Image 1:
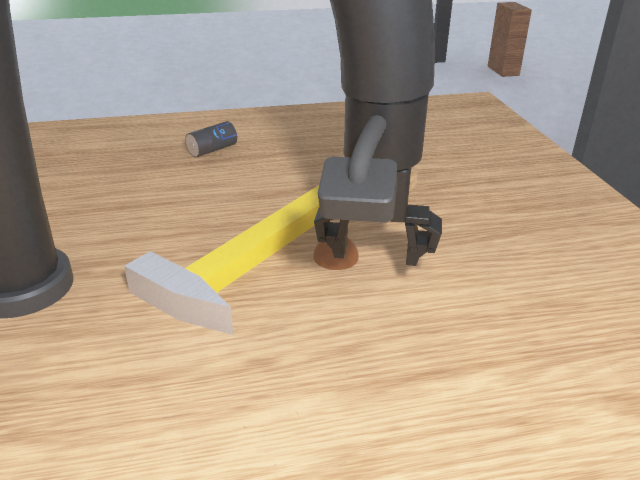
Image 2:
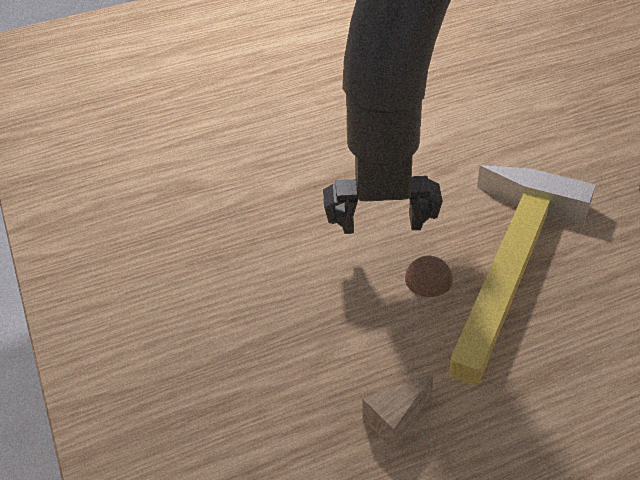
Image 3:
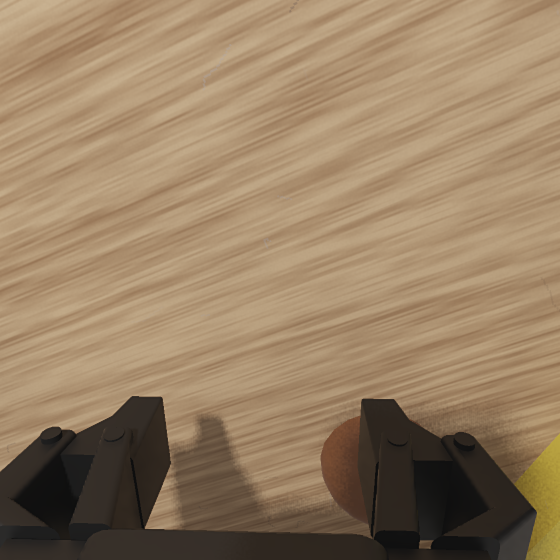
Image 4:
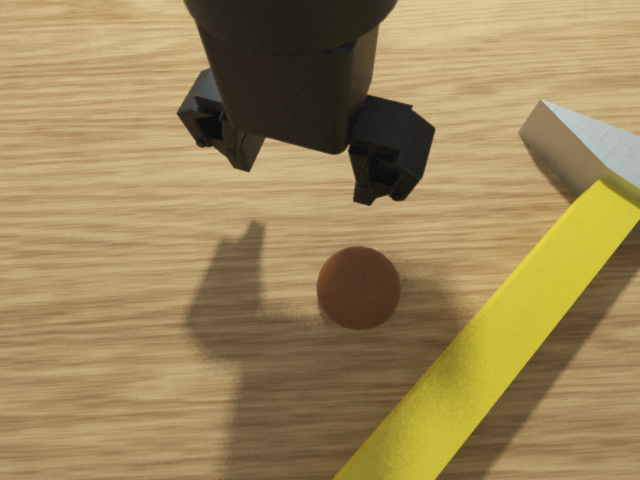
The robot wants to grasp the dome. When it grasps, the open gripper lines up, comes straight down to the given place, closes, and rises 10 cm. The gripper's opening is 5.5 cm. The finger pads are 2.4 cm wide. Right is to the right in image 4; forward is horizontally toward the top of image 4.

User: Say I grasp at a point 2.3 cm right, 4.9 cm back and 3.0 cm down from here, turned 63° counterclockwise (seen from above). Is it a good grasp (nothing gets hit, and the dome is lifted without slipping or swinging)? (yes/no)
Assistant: yes

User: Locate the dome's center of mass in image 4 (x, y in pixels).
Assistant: (359, 283)
